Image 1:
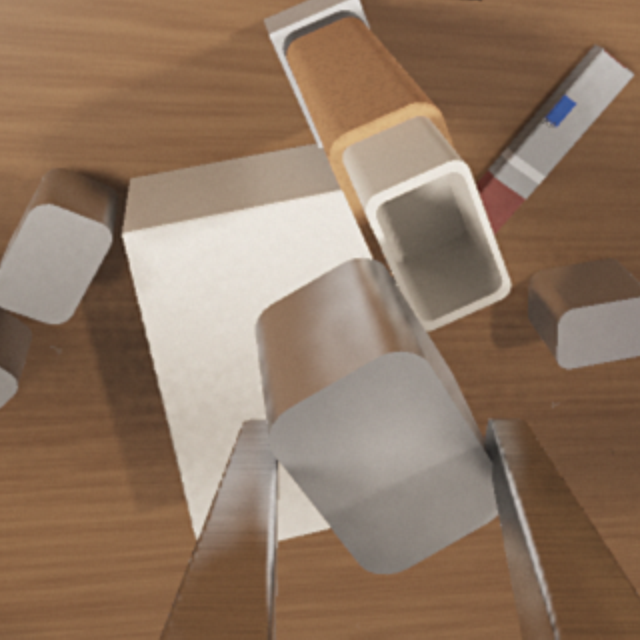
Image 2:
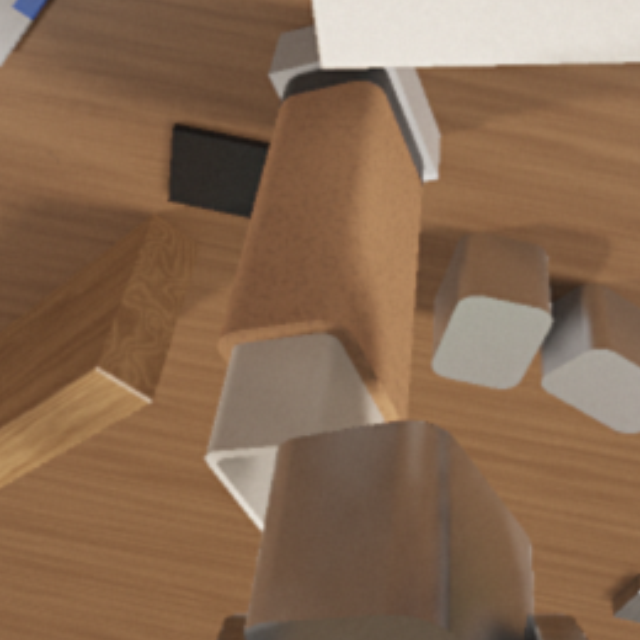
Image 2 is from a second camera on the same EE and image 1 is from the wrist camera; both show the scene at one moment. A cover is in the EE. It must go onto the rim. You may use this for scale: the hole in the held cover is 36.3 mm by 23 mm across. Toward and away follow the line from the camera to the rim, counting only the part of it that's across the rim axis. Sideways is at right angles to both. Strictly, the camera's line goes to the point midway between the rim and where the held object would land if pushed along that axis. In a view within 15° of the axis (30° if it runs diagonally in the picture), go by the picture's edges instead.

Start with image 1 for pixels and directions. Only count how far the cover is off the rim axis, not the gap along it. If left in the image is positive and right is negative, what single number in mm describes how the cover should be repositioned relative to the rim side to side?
-23 mm
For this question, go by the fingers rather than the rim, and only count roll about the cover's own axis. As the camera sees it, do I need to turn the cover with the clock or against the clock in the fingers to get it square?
with
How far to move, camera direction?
10 mm toward the camera.
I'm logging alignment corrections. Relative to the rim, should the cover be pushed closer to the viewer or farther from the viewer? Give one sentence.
It should be pushed closer to the viewer.
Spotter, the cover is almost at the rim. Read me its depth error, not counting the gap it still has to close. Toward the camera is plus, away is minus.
-10 mm
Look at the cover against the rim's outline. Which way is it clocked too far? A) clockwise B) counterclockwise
B
